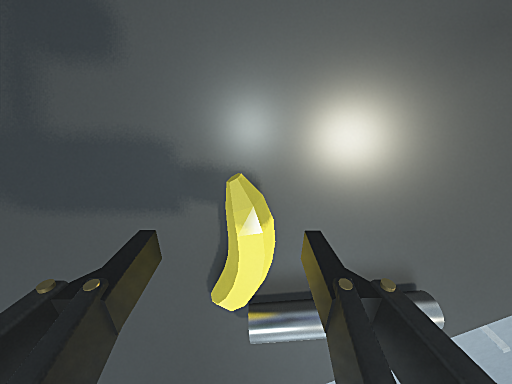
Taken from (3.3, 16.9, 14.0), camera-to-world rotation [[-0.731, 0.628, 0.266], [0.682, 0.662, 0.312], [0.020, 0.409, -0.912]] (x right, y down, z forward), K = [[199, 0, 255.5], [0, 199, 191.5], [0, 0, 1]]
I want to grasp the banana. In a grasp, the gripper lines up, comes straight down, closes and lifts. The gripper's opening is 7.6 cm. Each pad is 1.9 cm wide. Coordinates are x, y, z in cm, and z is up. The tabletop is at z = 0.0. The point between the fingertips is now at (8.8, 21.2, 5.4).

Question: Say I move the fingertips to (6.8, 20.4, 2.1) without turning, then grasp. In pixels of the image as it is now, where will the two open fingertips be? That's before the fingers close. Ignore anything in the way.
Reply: (189, 186) and (307, 187)

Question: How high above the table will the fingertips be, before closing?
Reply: 2.1 cm

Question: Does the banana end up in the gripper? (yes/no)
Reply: no
